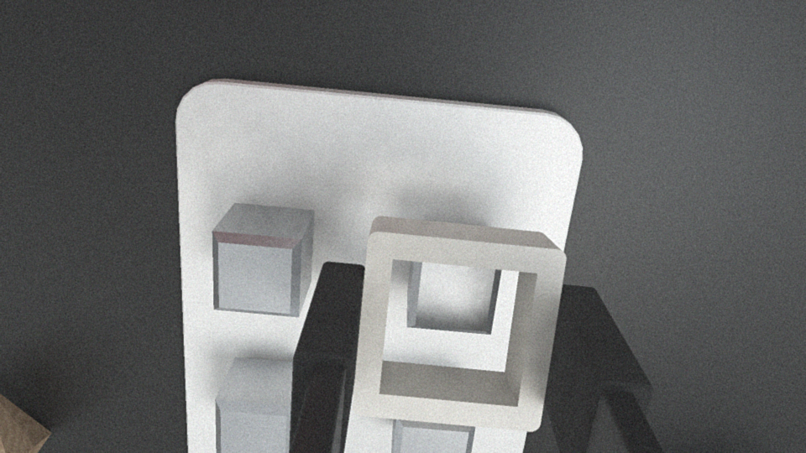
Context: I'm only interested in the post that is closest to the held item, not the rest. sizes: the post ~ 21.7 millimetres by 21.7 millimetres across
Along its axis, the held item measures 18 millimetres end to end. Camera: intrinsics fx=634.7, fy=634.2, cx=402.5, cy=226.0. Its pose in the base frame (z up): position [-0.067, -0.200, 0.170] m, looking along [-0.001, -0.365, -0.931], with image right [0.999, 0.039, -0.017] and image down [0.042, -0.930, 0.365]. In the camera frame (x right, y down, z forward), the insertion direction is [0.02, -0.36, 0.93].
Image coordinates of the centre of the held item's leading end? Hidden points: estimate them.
[450, 307]

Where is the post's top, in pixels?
[454, 297]

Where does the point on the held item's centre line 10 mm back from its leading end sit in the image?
[453, 321]

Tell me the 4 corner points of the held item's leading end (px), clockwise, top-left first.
[372, 214], [548, 232], [523, 394], [357, 379]

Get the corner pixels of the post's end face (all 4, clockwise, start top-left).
[422, 261], [495, 268], [485, 331], [415, 325]

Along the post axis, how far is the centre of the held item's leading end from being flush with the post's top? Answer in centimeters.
0.50 cm

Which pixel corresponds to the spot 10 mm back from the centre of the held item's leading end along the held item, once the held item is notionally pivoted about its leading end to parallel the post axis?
[452, 328]

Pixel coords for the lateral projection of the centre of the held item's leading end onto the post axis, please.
[455, 306]

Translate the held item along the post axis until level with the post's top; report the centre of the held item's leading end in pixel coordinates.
[449, 297]

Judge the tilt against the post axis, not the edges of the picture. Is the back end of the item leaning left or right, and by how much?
Right, 2.3°

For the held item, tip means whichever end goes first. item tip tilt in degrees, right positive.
-2.3

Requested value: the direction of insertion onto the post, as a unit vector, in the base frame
[0.00, 0.00, -1.00]

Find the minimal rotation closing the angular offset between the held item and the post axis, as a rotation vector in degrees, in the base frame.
[10, -1, 0]

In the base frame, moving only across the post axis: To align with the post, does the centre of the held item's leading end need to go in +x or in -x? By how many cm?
0.13 cm +x

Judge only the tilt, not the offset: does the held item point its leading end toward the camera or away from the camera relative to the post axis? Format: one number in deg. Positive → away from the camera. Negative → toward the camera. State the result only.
9.8

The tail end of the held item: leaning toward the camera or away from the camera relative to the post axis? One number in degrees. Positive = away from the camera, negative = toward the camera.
-9.8

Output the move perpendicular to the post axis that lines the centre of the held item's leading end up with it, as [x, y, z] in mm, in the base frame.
[1.3, 0.2, 0.0]
